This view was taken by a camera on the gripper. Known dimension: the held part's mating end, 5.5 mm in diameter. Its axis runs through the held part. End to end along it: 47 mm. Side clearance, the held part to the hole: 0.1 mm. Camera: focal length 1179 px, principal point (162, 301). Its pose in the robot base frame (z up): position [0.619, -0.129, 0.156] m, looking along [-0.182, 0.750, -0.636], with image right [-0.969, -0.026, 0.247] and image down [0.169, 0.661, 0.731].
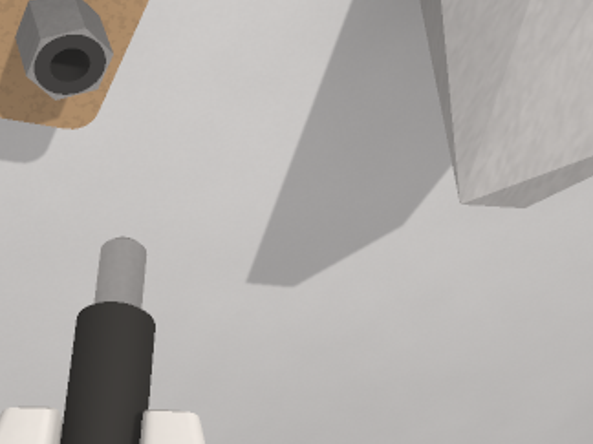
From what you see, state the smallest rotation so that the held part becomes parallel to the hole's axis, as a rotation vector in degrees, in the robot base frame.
[7, -18, 0]
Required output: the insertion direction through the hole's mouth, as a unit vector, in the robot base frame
[0.00, 0.00, -1.00]
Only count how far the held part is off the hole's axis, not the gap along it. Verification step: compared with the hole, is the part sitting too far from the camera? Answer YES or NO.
NO
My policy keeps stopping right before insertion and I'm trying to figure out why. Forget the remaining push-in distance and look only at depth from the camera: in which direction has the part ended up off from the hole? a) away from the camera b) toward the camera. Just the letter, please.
b
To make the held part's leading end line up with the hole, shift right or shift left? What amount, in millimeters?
Right, 0.6 mm
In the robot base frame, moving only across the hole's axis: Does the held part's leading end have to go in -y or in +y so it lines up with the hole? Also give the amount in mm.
+y, 1.8 mm
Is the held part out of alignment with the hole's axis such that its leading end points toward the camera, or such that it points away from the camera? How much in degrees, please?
Toward, 3 degrees
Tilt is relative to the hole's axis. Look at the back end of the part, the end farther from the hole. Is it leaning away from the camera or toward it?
Away
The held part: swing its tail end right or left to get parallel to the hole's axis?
Right
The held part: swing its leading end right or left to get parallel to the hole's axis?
Left
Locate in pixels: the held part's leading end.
(124, 246)
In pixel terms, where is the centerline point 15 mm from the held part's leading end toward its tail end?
(112, 353)
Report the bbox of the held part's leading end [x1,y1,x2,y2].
[108, 236, 140, 256]
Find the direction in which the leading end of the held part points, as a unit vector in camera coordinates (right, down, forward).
[0.07, -0.82, 0.56]
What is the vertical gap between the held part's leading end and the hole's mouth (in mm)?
38.0 mm
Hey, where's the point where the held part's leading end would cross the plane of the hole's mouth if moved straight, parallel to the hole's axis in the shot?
(62, 55)
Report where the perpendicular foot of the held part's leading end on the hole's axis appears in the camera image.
(132, 255)
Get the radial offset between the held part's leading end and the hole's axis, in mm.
2.1 mm
